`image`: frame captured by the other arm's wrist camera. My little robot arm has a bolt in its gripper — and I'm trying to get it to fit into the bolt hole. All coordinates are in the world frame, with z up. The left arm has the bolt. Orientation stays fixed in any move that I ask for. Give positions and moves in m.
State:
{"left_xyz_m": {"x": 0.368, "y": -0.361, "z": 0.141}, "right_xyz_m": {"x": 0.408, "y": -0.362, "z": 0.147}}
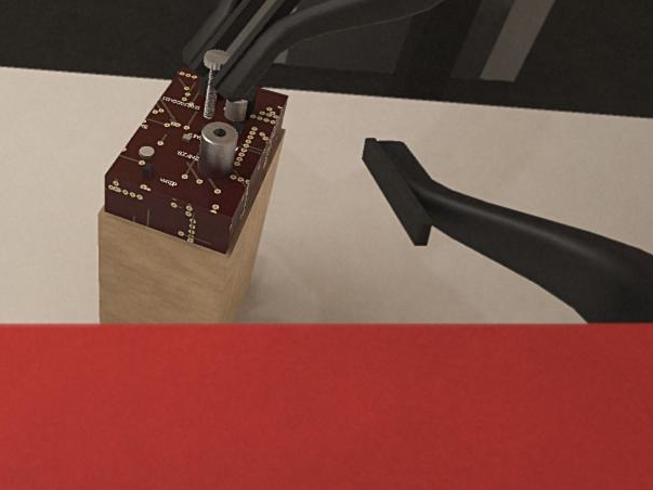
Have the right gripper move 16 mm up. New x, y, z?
{"x": 0.408, "y": -0.362, "z": 0.163}
